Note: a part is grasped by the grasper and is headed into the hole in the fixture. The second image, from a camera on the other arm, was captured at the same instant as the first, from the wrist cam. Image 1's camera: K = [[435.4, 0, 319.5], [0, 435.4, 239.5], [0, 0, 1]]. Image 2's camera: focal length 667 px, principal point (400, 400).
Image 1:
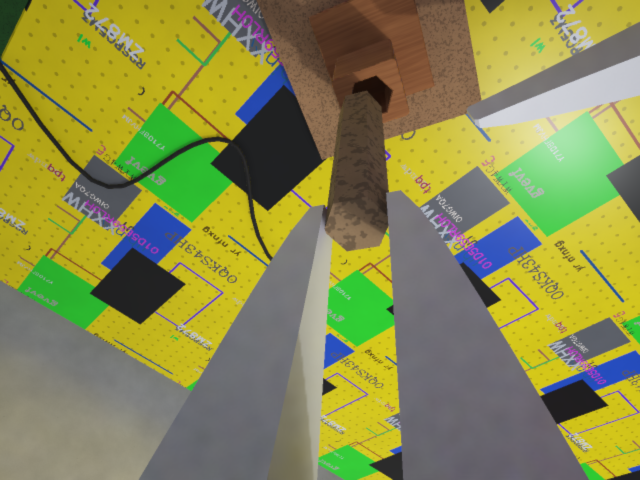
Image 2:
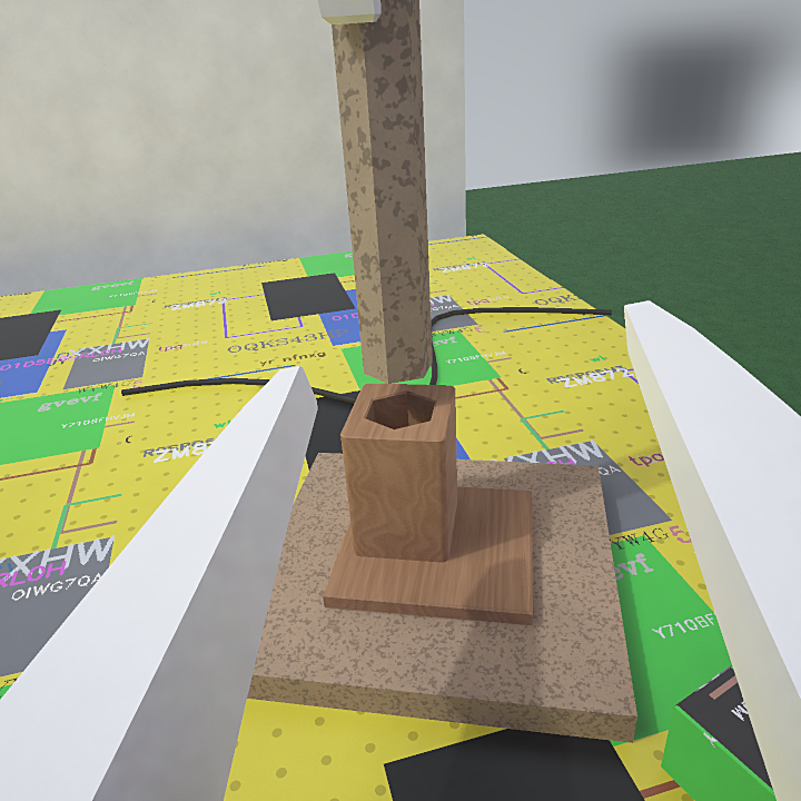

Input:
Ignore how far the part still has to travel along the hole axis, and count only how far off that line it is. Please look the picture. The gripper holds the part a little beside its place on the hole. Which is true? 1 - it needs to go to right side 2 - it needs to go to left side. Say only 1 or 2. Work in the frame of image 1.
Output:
1
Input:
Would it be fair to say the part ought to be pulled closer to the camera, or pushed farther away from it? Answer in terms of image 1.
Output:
pulled
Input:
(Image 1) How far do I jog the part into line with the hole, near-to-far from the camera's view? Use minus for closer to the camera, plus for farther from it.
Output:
-3.4 mm
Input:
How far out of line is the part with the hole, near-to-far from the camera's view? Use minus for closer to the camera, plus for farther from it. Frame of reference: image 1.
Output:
+3.4 mm
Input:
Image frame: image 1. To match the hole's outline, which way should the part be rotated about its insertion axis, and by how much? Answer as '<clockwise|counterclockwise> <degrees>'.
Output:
counterclockwise 6
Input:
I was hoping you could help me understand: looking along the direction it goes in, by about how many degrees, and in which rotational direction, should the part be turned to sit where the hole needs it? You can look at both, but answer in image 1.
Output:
6° counterclockwise
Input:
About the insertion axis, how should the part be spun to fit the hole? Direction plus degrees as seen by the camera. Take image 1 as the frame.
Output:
CCW 6°
